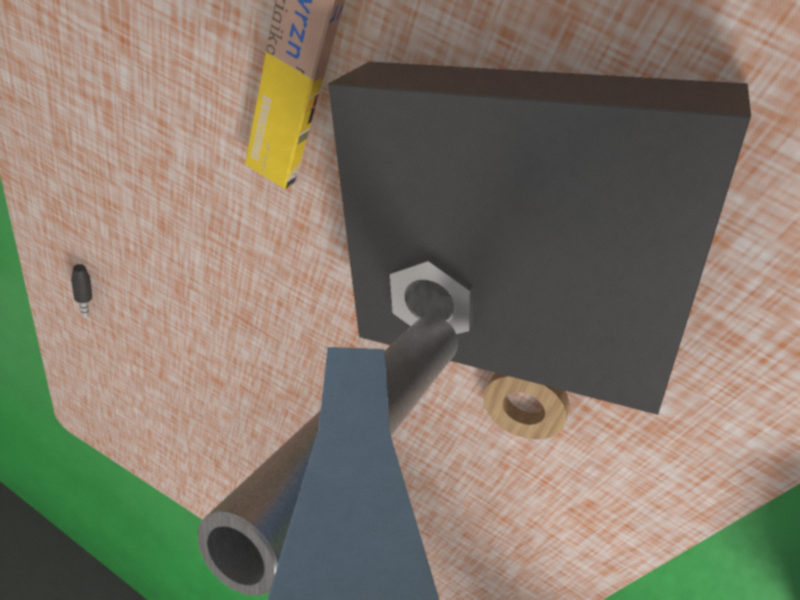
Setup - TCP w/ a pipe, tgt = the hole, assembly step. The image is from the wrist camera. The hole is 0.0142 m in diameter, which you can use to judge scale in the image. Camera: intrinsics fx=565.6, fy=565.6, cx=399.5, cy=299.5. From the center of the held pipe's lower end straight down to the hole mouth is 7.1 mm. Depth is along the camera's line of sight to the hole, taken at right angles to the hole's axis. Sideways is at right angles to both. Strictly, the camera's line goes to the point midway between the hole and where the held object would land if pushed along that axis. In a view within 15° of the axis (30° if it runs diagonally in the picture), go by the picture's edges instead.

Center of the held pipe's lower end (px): (433, 340)
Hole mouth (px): (429, 302)
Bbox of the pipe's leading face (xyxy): [409, 315, 458, 363]
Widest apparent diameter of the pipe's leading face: 51 px
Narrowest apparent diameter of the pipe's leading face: 44 px
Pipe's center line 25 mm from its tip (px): (397, 378)
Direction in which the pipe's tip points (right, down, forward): [0.38, -0.30, 0.87]
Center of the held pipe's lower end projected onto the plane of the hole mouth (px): (443, 324)
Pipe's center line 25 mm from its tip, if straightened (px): (394, 403)

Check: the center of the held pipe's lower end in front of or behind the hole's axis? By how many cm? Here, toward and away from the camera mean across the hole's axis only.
Behind, 0.41 cm

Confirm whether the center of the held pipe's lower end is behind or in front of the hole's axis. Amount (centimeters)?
Behind, 0.41 cm

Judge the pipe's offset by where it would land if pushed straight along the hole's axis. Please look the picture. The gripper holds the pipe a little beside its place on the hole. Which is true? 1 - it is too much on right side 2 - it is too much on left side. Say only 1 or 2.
1

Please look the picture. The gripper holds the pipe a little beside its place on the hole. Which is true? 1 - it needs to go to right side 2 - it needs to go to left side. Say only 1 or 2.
2

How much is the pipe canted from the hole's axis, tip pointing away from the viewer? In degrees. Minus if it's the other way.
16.0

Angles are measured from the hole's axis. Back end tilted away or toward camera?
toward
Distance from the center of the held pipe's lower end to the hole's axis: 0.77 cm
